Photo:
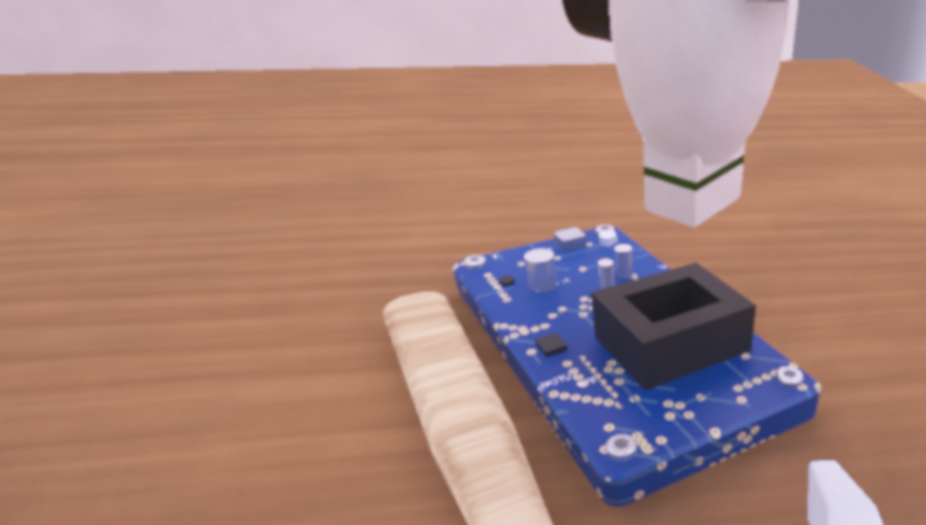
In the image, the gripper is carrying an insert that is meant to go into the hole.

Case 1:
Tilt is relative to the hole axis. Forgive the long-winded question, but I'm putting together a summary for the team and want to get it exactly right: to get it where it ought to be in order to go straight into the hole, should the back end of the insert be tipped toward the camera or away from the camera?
Away
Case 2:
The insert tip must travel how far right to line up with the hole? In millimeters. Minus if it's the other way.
-3.8
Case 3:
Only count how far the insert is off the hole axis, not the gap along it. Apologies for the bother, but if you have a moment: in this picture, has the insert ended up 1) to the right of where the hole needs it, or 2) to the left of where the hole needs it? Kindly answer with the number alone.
1
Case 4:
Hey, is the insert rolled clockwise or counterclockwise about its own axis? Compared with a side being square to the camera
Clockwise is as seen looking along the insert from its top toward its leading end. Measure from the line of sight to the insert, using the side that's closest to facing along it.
clockwise
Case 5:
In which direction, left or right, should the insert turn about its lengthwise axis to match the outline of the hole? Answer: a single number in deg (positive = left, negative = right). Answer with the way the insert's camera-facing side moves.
+22
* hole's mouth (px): (672, 298)
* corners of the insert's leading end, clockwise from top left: (647, 210), (692, 184), (737, 198), (694, 227)
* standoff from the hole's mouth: 18.8 mm
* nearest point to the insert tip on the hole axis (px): (672, 206)
